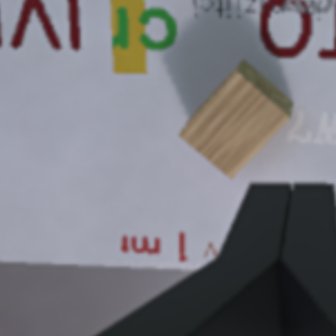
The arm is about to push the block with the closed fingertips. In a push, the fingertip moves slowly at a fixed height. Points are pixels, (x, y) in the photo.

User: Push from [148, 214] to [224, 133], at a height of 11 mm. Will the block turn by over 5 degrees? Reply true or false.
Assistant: false
